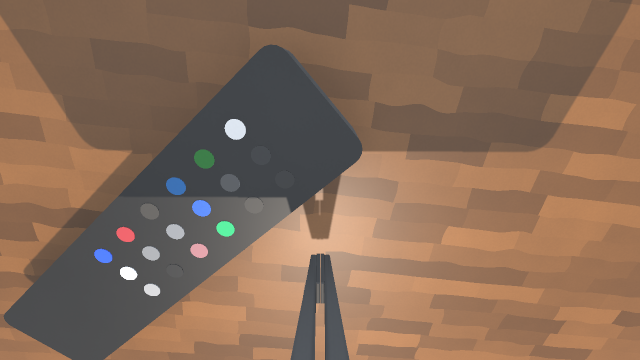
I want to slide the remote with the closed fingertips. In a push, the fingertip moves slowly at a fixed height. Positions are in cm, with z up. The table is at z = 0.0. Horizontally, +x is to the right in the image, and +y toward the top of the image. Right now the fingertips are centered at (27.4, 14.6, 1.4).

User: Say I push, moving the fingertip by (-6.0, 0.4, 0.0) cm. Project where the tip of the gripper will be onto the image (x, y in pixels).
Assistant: (182, 255)

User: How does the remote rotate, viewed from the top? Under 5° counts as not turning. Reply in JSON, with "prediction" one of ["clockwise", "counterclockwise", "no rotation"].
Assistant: {"prediction": "no rotation"}
